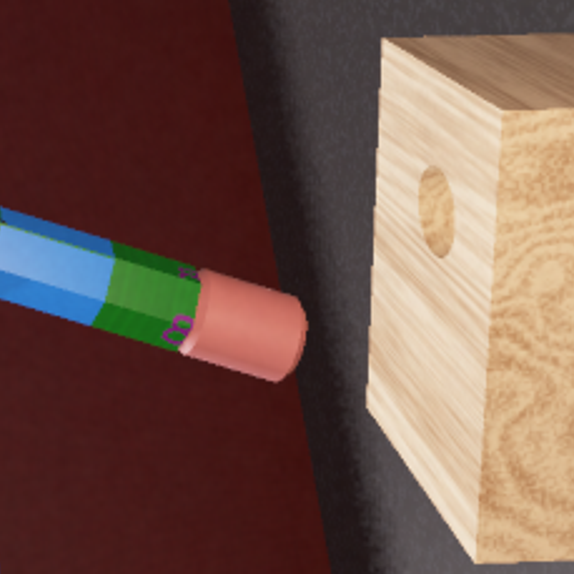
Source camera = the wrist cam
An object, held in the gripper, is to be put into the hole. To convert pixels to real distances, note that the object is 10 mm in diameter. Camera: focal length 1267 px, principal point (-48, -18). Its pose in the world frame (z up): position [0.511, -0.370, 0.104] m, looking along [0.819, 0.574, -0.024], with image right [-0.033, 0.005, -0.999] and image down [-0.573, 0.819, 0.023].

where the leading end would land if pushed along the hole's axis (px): (459, 335)
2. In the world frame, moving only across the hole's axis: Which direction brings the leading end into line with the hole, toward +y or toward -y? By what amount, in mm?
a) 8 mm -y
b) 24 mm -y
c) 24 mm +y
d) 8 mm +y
a
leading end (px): (291, 341)
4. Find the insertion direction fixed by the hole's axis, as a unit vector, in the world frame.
[0.00, 0.00, -1.00]
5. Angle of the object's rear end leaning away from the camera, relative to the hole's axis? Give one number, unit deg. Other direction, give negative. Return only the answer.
-6
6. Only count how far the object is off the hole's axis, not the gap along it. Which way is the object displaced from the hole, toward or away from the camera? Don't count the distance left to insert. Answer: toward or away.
toward
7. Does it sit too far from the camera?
No.
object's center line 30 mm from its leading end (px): (46, 266)
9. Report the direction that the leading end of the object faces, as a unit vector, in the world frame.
[-0.17, 0.27, -0.95]
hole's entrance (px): (436, 211)
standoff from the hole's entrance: 20 mm
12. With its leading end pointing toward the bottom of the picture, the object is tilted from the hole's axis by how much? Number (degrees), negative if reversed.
18
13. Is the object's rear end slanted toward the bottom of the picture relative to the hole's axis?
no
